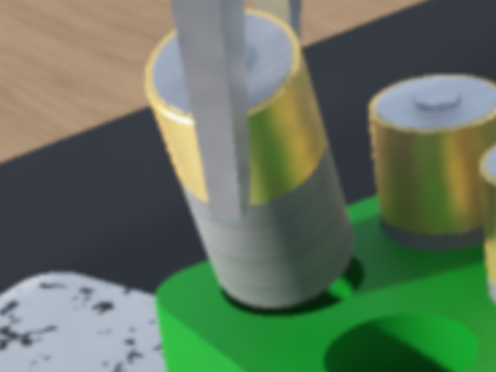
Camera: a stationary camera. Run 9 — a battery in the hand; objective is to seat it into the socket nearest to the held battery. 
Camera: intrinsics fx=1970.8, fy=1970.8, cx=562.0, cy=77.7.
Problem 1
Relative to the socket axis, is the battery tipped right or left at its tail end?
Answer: left
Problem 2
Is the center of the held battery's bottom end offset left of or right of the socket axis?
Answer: left
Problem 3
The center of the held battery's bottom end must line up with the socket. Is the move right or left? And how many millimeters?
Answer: right, 0.9 mm
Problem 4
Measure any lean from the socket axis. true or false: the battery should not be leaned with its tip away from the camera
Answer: true
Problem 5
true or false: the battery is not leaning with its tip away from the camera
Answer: false
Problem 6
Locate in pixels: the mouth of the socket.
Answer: (293, 280)
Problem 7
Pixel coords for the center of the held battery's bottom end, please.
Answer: (284, 250)
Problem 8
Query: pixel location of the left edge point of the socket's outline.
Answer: (221, 290)
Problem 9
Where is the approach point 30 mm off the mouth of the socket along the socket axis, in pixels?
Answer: (274, 132)
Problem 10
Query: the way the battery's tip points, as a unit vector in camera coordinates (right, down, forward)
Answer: [0.10, 0.68, 0.73]
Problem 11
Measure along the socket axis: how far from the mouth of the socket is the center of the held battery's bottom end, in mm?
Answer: 6.1 mm
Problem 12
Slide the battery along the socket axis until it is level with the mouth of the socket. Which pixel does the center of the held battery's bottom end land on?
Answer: (288, 280)
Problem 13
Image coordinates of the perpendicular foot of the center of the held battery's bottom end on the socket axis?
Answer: (289, 250)
